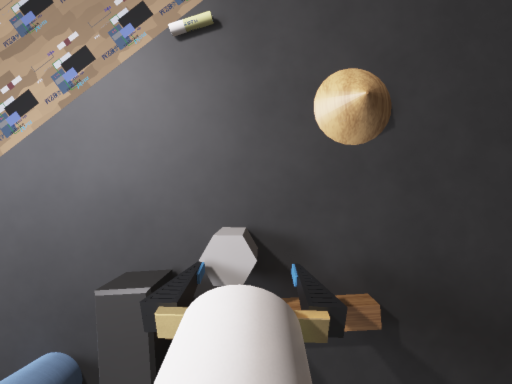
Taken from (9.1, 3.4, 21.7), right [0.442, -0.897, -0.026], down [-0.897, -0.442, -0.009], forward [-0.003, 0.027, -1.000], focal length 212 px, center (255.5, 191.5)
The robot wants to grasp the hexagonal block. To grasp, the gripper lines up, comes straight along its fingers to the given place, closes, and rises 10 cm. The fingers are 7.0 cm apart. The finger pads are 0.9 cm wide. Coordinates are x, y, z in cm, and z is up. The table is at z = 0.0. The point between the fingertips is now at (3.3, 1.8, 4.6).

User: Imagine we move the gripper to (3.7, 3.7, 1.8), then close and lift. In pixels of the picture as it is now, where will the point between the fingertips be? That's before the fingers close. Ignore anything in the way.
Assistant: (233, 245)

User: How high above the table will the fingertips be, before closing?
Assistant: 1.8 cm

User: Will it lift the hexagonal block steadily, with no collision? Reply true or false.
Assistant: true
